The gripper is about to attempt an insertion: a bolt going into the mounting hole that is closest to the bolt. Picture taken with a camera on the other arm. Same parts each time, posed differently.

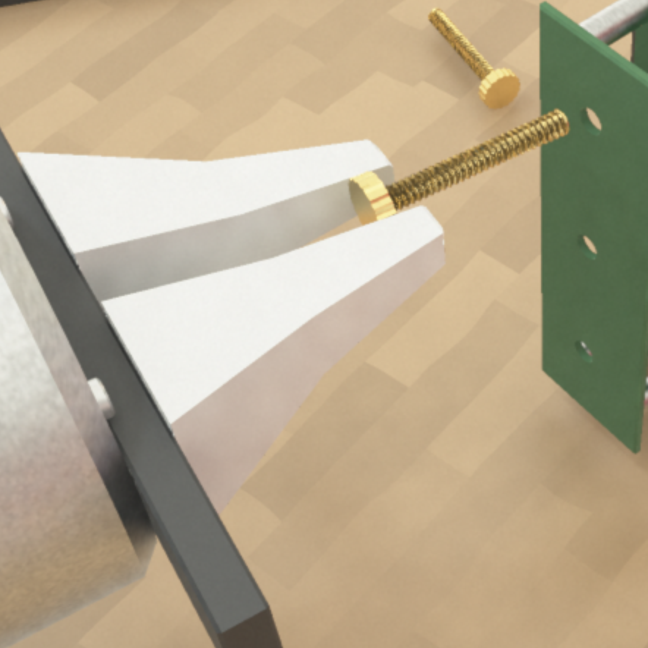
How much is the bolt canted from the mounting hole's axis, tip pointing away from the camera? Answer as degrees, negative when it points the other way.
-6
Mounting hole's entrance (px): (590, 121)
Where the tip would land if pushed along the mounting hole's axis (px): (590, 103)
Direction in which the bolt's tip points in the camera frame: [0.85, -0.42, 0.33]

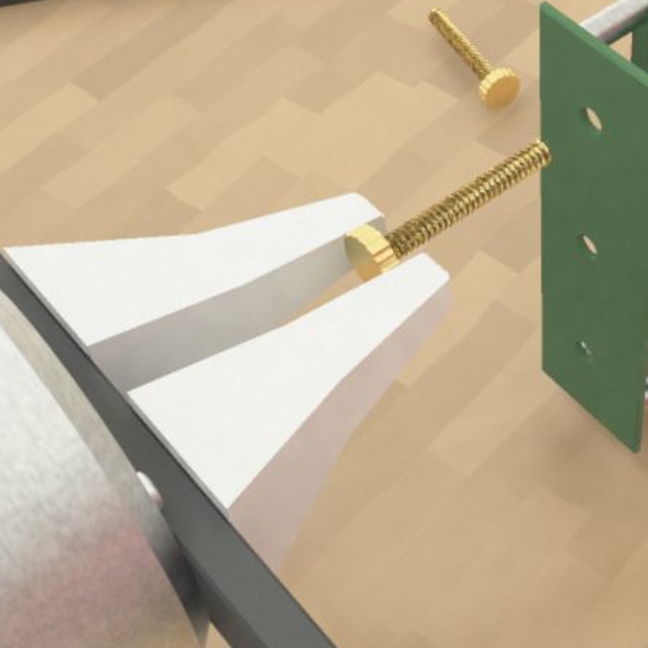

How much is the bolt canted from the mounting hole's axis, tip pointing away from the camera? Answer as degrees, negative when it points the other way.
0
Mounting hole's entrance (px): (590, 121)
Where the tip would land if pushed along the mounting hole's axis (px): (590, 121)
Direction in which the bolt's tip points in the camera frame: [0.75, -0.51, 0.42]

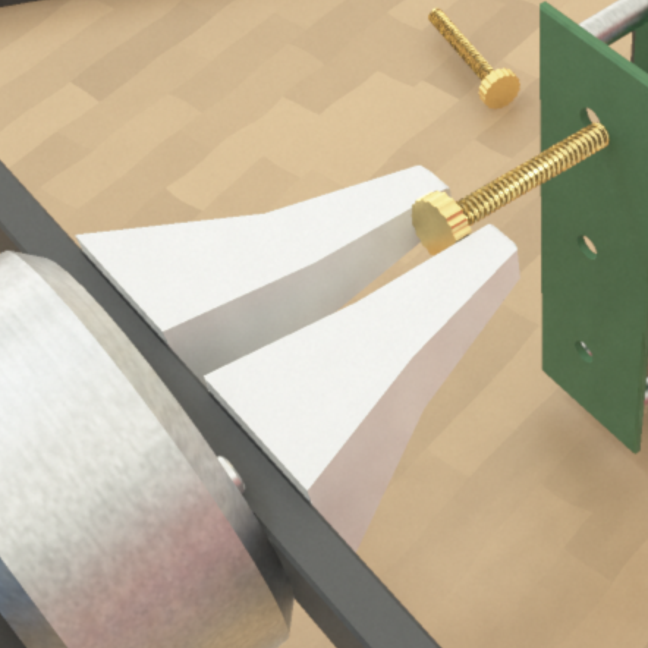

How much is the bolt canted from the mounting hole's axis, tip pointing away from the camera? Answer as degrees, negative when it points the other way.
6
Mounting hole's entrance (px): (590, 121)
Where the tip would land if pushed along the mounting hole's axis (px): (603, 131)
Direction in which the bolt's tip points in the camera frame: [0.73, -0.46, 0.51]

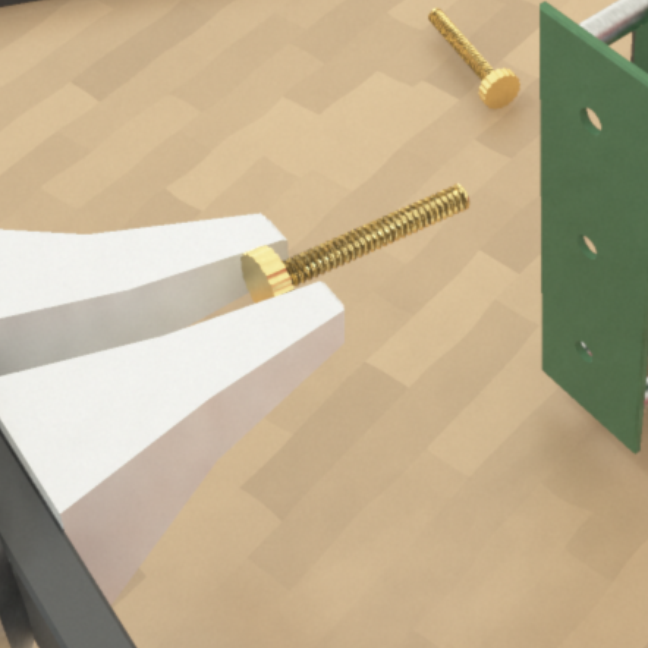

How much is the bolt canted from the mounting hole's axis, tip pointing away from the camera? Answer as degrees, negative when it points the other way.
3
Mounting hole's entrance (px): (590, 121)
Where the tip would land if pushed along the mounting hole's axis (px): (590, 115)
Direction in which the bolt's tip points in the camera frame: [0.79, -0.39, 0.47]

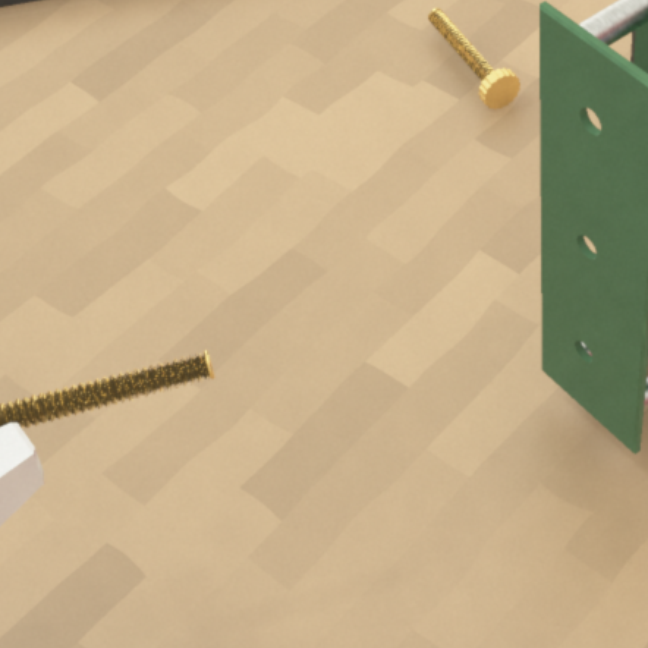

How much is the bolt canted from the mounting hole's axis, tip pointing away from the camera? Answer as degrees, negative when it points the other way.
-15
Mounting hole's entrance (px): (590, 121)
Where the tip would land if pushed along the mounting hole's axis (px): (591, 122)
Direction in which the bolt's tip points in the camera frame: [0.95, -0.25, 0.19]

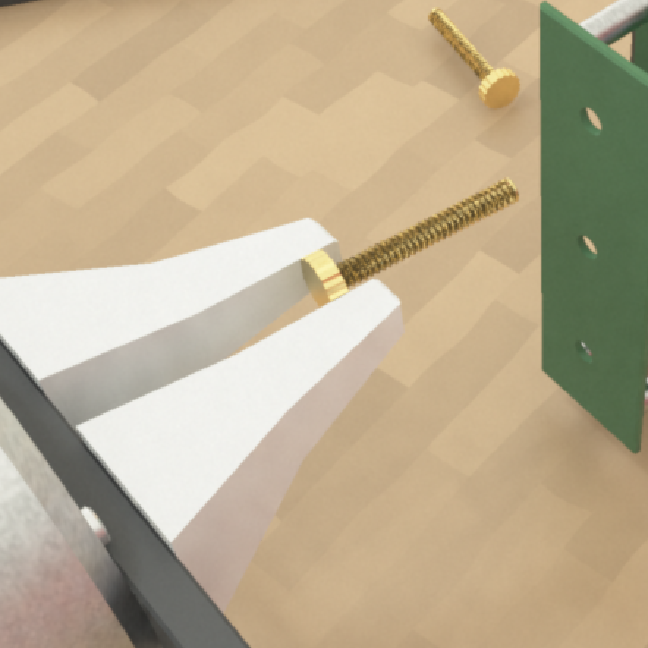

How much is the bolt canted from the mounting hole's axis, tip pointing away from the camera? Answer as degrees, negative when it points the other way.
-4
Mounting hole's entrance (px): (590, 121)
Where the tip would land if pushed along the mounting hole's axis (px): (590, 139)
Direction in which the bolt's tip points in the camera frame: [0.83, -0.44, 0.35]

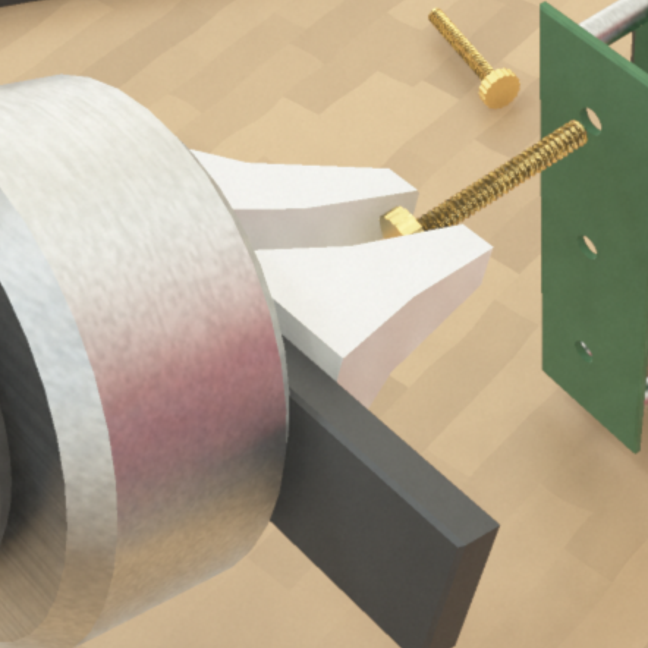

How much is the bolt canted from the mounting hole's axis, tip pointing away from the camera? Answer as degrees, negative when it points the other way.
-5
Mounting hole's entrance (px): (590, 121)
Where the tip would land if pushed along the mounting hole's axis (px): (598, 118)
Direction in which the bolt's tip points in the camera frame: [0.78, -0.52, 0.34]

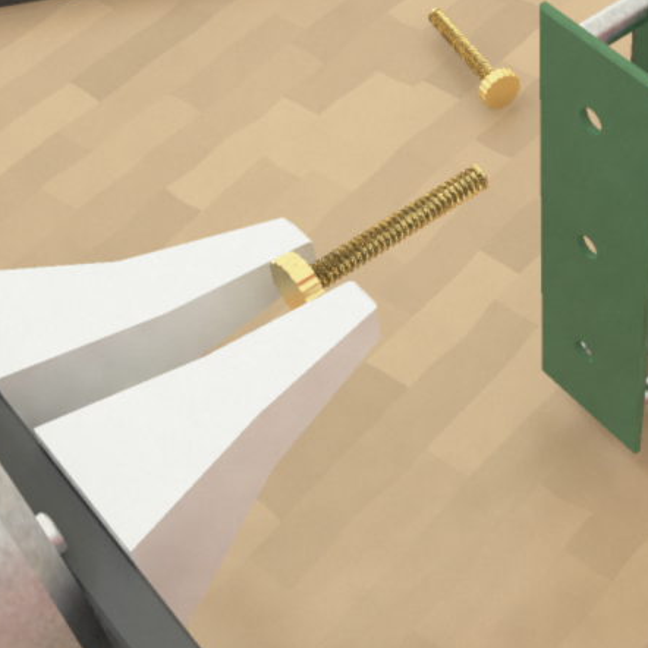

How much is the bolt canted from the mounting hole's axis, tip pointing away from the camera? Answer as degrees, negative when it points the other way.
-1
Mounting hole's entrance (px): (590, 121)
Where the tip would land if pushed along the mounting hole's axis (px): (586, 109)
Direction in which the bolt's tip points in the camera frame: [0.76, -0.50, 0.41]
